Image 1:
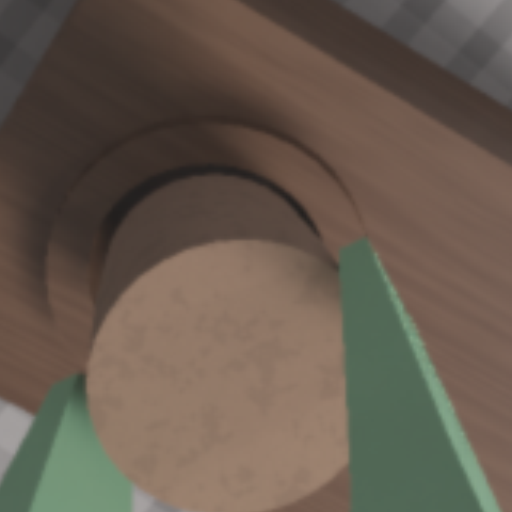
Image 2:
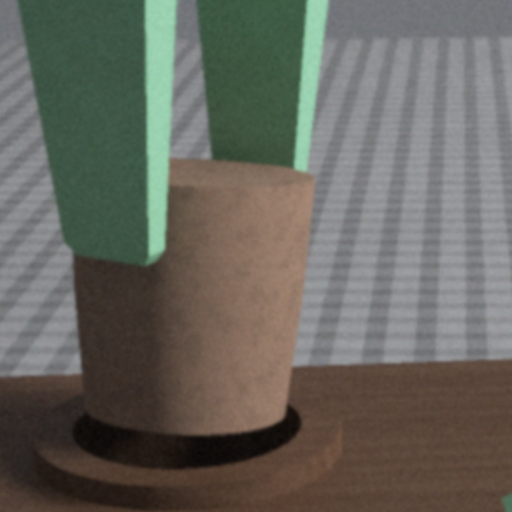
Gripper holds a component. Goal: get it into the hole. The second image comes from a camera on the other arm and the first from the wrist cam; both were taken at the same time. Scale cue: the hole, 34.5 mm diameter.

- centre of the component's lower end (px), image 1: [211, 276]
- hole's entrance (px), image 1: [208, 276]
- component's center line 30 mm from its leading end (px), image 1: [233, 362]
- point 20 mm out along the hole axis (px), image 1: [203, 339]
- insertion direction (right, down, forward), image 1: [-0.03, -0.32, 0.95]
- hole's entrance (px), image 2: [187, 425]
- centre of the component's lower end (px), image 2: [185, 408]
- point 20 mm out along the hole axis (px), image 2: [180, 298]
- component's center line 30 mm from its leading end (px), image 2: [191, 210]
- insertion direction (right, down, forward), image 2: [0.02, 0.93, 0.37]
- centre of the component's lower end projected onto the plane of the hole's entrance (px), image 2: [185, 422]
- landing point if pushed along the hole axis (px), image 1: [211, 269]
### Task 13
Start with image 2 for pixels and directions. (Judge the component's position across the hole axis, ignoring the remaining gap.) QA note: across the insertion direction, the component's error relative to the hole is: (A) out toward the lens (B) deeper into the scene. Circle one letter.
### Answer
B
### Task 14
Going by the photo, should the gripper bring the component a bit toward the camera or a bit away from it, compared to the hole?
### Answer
A bit toward the camera, 1.2 mm.
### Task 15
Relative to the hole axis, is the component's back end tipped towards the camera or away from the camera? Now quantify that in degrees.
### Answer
away, 6°
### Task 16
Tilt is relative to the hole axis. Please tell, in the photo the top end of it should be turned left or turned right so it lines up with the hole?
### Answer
left
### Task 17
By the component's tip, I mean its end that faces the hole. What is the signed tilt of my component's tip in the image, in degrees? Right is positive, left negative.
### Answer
-5°
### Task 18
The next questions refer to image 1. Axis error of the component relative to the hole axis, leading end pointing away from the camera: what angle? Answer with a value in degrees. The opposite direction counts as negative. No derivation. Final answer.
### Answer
4
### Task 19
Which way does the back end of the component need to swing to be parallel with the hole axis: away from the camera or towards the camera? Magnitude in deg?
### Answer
away, 4°
